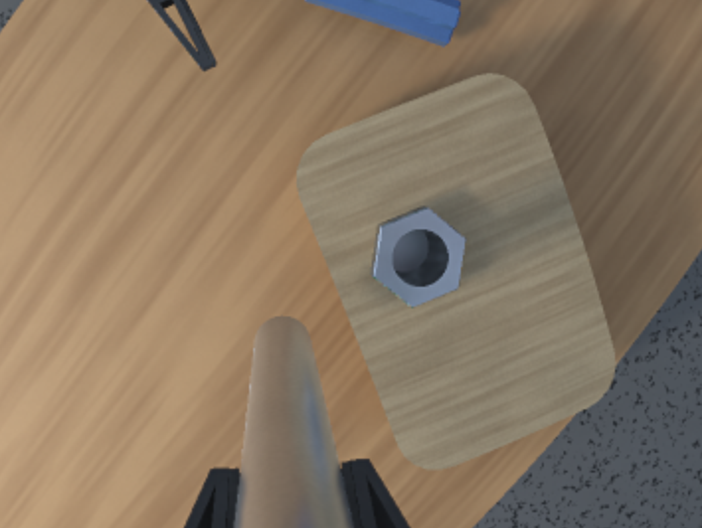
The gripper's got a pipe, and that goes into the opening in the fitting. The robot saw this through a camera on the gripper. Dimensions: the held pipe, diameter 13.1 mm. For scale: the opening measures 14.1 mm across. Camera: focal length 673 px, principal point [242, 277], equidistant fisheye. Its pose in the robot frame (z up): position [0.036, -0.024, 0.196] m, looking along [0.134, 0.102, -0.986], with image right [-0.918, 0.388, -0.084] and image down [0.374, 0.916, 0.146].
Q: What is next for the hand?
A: Tilt the pipe's tail end 2° left, pivoting on its tip. Move the pipe 33 mm right and 19 mm up in the image. Then guide it straight in.

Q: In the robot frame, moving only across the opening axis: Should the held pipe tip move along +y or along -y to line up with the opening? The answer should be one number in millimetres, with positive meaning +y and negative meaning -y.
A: -5

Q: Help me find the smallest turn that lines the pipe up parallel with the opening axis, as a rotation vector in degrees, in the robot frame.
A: [1, 2, 0]

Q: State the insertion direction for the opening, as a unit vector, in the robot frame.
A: [0.00, 0.00, -1.00]

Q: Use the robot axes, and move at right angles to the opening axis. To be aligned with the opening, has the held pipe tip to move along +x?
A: no
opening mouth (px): [420, 258]
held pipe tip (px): [282, 343]
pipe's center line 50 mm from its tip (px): [287, 421]
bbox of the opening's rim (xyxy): [392, 229, 448, 286]
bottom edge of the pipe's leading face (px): [282, 370]
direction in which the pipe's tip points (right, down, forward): [0.04, -0.15, 0.99]
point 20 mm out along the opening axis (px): [437, 269]
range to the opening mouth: 16.4 cm
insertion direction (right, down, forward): [0.08, -0.15, 0.99]

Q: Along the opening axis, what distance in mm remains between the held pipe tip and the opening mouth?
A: Can't tell exactly when looking along the axis: about 6 to 24 mm. A look from the side would help.
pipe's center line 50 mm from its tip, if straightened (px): [274, 419]
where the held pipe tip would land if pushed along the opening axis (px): [283, 333]
